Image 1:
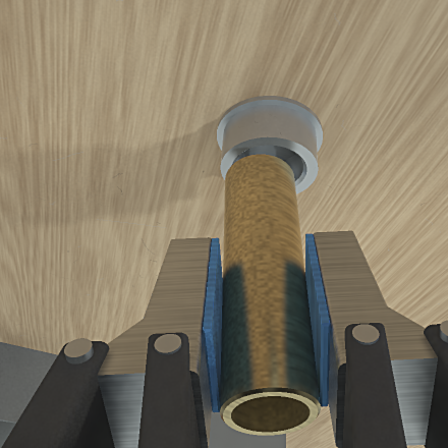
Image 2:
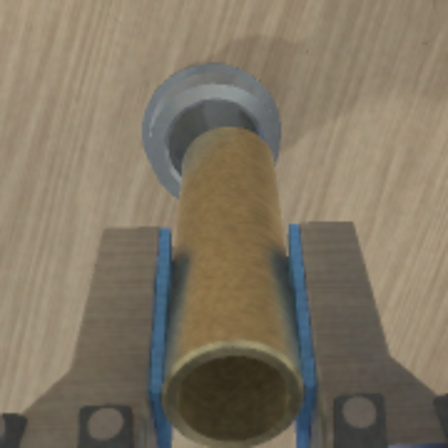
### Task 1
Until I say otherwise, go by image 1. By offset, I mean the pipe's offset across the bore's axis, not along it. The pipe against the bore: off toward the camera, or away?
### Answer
toward the camera

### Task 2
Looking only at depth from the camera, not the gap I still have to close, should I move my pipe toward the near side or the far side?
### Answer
Toward the far side.

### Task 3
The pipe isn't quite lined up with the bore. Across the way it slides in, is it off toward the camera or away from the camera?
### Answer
toward

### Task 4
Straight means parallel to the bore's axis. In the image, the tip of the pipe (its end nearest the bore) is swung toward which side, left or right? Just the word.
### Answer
left

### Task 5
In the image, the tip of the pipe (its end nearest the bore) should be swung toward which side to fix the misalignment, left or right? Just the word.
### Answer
right

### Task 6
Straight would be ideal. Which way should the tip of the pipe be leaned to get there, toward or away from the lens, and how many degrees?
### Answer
Toward the lens, 9.7°

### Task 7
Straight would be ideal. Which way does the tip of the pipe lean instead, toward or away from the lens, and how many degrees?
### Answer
Away from the lens, 9.7°

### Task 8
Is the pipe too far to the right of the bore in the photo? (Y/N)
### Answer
N

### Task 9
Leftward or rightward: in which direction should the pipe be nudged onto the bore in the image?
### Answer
Rightward

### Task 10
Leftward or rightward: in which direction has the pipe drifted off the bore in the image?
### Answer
Leftward
